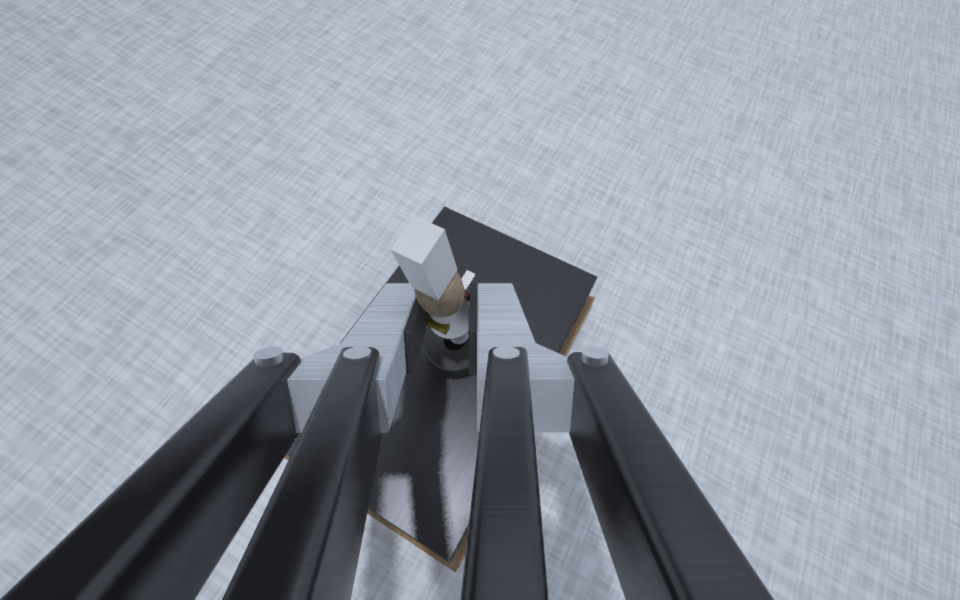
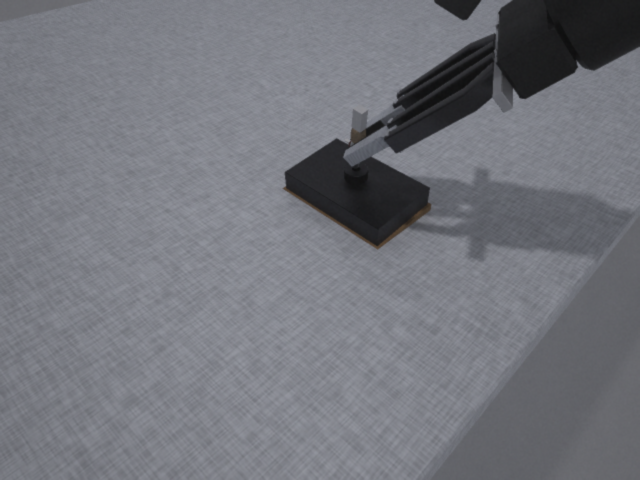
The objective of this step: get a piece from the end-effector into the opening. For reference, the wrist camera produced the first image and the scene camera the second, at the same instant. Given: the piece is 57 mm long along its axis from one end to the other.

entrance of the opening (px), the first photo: (454, 340)
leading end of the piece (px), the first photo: (459, 334)
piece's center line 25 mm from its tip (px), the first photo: (445, 303)
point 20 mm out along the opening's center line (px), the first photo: (450, 311)
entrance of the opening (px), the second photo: (356, 168)
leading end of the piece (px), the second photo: (355, 165)
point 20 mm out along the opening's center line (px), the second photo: (356, 148)
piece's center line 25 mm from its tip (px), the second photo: (357, 142)
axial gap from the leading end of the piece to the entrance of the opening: 1.6 mm
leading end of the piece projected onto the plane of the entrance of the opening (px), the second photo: (355, 167)
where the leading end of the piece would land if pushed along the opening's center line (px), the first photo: (459, 336)
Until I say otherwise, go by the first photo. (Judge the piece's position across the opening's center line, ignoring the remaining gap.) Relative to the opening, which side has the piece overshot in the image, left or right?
Right
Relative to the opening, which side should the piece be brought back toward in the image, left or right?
Left
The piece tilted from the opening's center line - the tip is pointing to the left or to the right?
right
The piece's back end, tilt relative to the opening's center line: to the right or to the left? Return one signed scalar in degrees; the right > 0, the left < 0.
-6
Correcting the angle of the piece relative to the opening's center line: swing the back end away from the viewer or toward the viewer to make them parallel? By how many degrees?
4 degrees away
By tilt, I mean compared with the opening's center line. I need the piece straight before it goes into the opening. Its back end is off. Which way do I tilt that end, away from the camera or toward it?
Away from the camera.
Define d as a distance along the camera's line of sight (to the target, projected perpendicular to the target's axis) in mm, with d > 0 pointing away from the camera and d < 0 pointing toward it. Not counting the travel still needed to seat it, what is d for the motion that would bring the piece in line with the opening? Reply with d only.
-0.9
